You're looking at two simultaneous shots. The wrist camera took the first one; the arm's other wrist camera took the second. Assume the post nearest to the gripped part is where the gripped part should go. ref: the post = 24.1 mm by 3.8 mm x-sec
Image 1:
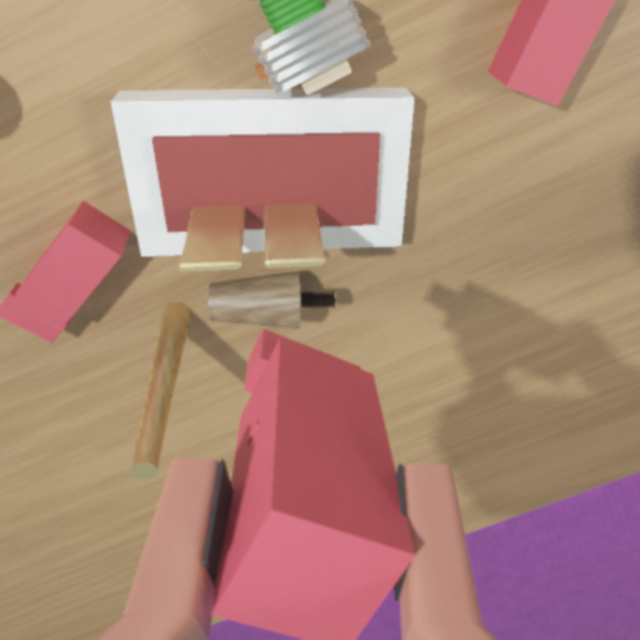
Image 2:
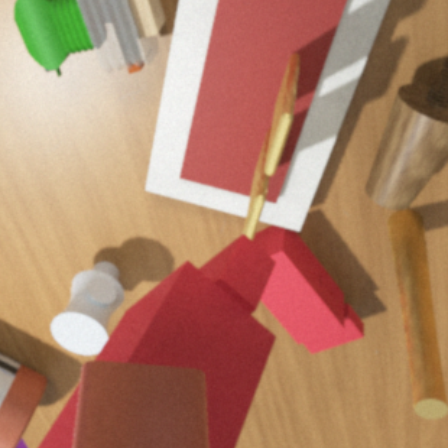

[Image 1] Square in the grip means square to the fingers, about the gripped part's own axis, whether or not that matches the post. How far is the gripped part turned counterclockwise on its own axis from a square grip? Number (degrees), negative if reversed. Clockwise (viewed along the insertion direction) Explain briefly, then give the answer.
Across its leading end, its midline runs from (255, 342) to (353, 380)
Square in the fingers, that would run from (251, 362) to (359, 360)
So it's rolled about 25° clockwise
=> -25
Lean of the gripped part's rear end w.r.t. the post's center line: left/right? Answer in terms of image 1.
Left
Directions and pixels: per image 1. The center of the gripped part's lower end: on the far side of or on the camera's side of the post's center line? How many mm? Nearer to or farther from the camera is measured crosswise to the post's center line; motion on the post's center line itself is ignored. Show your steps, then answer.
Image 1: leading end at (305, 361), post at (295, 264)
Image 2: leading end at (220, 277), post at (277, 147)
Let g be the gap along the axis, d the offset away from image 1's camera, and s the offset to the right in image 1
s ≈ 0.5 mm
In image 1 it looks 27.9 mm out along the axis: 0.52 g + 0.85 d = 27.9
In image 2 it looks -8.9 mm across the axis (right is positive): 1.0 d + 0.09 s = -8.9
Solving: g = 68.3 mm, d = -8.9 mm
=> 8.9 mm to the camera's side
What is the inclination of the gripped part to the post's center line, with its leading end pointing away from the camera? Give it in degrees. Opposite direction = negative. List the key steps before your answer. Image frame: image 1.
If it were straight, the gripped part would be seen about 41° from end-on
It's seen about 31° from end-on
Its rear end leans 41 - 31 = 10° towards the camera, so its leading end points away from the camera
=> 10
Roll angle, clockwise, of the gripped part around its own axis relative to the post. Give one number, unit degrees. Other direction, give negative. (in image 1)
26
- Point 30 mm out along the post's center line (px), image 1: (299, 309)
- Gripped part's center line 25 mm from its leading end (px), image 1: (307, 415)
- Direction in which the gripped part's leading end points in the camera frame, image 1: [-0.07, -0.39, 0.92]
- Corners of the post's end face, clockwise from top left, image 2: (284, 117), (290, 119), (271, 174), (266, 173)
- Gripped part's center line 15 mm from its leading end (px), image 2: (199, 318)
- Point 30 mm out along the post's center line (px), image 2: (270, 199)
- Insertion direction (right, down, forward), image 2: [0.22, -0.59, 0.78]
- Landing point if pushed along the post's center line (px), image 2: (250, 140)
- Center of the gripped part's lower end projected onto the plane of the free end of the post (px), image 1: (294, 244)
